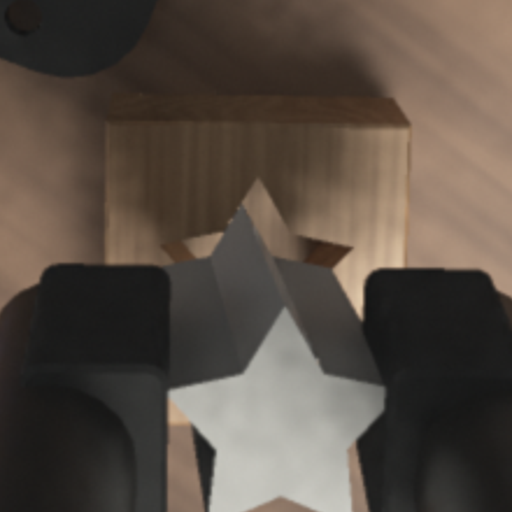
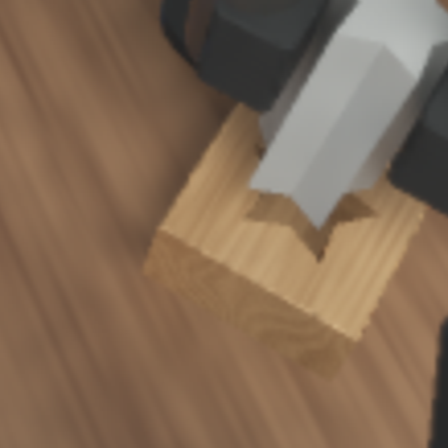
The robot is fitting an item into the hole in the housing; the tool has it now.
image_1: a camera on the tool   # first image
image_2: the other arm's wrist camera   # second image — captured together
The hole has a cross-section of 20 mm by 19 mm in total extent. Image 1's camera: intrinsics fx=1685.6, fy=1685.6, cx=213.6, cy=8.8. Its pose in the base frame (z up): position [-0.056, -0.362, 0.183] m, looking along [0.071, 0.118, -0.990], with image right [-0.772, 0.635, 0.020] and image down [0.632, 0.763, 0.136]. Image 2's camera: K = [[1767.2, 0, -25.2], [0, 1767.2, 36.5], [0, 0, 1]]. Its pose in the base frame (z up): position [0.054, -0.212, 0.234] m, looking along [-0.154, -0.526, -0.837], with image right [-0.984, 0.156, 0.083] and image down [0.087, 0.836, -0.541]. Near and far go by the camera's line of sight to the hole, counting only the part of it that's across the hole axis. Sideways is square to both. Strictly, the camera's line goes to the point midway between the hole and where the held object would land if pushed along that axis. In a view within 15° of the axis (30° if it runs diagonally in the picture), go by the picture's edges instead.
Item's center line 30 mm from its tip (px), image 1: [271, 394]
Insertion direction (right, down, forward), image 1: [-0.02, -0.14, 0.99]
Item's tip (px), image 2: [306, 168]
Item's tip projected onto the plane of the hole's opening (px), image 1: [238, 278]
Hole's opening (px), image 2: [307, 196]
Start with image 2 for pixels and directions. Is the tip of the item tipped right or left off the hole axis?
Left
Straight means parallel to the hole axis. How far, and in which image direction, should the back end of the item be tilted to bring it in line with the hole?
3° to the left
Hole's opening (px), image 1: [255, 276]
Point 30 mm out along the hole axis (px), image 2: [363, 87]
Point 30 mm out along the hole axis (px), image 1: [271, 380]
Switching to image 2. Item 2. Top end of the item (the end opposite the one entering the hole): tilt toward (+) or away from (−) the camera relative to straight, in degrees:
-3°
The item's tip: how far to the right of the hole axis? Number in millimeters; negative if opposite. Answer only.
-1.8
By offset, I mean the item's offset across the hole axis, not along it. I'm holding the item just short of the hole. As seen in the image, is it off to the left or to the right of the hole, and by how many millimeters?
To the left, 1.8 mm
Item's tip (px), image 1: [240, 298]
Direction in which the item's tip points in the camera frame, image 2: [-0.15, 0.55, 0.82]
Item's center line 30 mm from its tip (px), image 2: [378, 51]
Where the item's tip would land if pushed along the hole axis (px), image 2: [295, 191]
